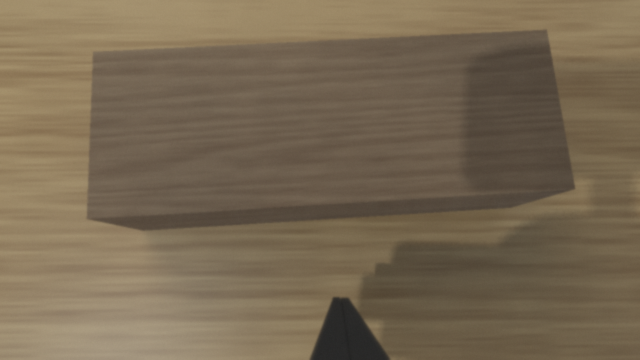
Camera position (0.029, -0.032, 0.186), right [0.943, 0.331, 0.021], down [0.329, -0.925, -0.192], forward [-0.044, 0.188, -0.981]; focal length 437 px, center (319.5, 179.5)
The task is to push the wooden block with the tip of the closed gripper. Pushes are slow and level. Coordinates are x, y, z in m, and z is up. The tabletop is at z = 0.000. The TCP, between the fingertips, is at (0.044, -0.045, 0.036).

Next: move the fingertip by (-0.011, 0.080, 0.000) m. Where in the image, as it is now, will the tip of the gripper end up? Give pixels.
(382, 92)

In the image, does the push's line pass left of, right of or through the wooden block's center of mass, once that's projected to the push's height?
Right of it

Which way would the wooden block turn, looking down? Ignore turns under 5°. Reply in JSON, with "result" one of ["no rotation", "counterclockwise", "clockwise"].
{"result": "counterclockwise"}
